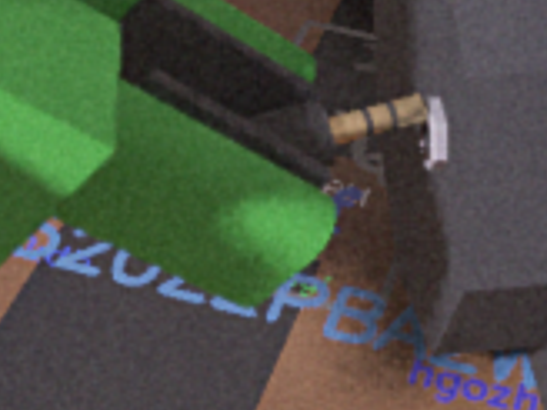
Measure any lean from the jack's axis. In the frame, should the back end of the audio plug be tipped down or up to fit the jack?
up
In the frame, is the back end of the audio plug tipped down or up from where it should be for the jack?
down
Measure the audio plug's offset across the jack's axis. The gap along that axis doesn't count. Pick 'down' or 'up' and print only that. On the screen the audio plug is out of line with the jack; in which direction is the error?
up
